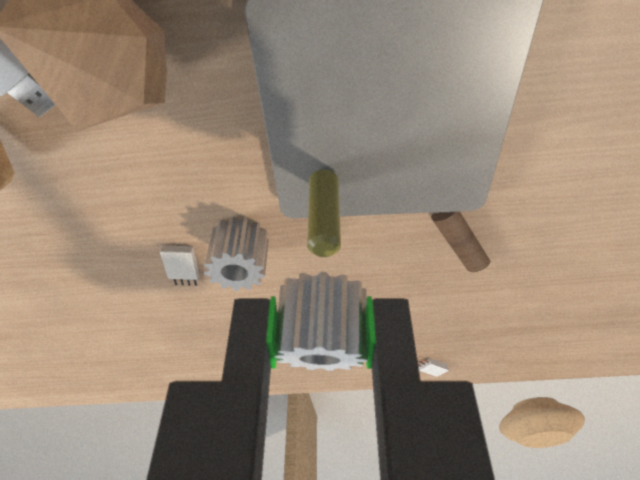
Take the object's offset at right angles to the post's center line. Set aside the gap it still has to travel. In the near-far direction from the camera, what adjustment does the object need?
Move it nearer the camera.
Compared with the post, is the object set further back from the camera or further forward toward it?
Further back
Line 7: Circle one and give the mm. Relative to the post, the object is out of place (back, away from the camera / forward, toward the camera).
Back, away from the camera, 1.2 mm
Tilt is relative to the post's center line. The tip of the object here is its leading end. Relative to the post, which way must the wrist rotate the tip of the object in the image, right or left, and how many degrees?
Left, 2.7 degrees
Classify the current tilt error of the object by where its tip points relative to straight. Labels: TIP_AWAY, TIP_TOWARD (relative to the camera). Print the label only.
TIP_TOWARD
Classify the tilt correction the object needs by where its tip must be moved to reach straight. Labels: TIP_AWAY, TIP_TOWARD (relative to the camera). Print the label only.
TIP_AWAY
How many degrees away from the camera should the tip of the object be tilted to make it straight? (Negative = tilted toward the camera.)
13.6°
